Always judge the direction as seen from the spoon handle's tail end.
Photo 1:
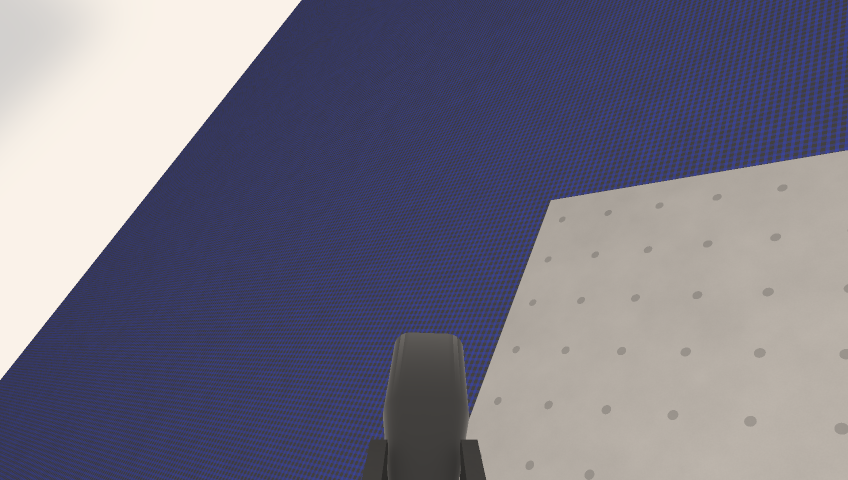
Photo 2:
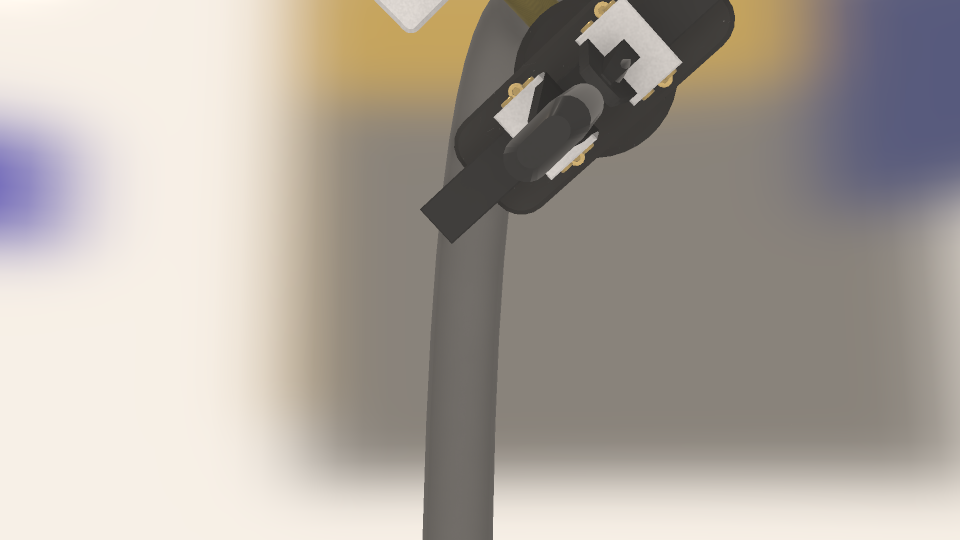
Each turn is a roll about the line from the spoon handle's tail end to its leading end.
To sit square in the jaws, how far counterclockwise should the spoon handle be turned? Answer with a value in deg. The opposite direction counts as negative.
2
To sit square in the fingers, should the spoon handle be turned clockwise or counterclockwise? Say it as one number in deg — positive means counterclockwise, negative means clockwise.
2
